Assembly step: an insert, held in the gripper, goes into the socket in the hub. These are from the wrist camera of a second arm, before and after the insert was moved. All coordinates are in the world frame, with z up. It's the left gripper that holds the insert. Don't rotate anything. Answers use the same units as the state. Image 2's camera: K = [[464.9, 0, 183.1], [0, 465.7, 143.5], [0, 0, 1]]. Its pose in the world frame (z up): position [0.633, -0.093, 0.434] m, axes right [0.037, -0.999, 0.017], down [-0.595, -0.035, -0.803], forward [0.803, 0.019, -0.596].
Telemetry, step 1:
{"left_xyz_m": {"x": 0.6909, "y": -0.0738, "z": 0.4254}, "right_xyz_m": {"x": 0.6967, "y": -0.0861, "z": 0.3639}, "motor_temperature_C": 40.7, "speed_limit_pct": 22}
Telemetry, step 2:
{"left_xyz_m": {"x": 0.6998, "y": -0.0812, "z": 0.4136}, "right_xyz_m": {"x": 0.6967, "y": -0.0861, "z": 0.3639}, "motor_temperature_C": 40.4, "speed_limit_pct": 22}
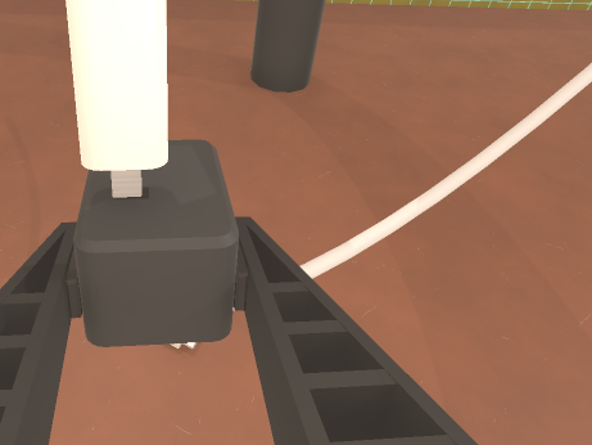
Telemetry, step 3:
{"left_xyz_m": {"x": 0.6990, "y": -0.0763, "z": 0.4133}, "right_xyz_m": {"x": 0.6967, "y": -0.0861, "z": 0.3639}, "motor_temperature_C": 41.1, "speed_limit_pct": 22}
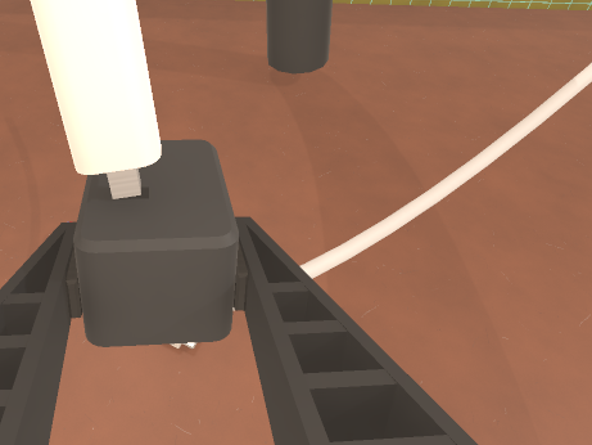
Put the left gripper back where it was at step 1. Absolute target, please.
{"x": 0.6909, "y": -0.0738, "z": 0.4254}
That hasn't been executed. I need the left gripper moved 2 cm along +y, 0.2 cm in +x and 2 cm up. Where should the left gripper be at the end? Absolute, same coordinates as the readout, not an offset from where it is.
{"x": 0.7010, "y": -0.0563, "z": 0.4333}
